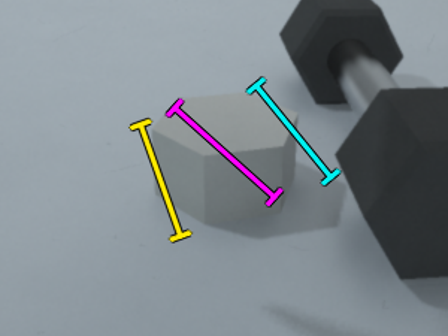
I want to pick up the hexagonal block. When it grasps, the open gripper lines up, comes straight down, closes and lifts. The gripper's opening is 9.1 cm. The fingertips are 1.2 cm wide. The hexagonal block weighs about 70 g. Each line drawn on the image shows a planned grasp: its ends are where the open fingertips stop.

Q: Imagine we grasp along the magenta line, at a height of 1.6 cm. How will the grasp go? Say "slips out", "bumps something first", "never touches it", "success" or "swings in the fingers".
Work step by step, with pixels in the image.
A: Open fingertips: (174, 107) and (274, 197)
Way in: clear.
The fingers overlap it by 1.5 cm from their tips.
Width at the pads: 5.7 cm
Once gripped, the pads press on it about 10° from head-on.
Weight: about 70 g
Center of mass: (227, 153), 0.2 cm horizontally from the middle of where it's gripped
The pads can hold that.
Answer: success
